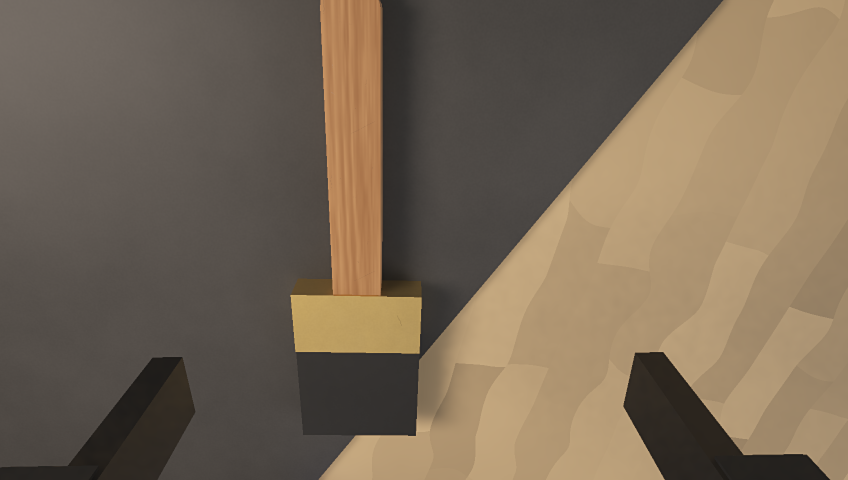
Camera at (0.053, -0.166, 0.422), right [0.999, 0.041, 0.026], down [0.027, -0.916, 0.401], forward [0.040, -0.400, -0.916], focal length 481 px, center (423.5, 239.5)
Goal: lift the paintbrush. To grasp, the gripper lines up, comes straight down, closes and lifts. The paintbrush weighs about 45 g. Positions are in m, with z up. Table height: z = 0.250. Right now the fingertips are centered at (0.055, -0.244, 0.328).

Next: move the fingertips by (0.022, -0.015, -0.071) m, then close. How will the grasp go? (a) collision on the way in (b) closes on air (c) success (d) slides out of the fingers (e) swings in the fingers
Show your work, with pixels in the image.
Open fingertips: (328, 292) and (599, 290)
Their height above the table: 0.007 m
Way in: a finger hits the paintbrush at (308, 295).
Answer: a

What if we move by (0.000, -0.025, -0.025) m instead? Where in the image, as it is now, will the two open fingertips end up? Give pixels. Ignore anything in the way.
(236, 394) and (578, 390)

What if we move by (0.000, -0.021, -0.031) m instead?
(241, 368) and (574, 365)

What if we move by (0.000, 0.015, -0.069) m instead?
(264, 220) and (558, 220)

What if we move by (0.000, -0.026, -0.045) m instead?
(255, 354) and (559, 351)

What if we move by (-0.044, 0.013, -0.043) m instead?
(97, 255) and (443, 253)

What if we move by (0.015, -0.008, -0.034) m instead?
(287, 331) and (624, 328)

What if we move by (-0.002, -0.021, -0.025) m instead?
(226, 382) and (572, 378)
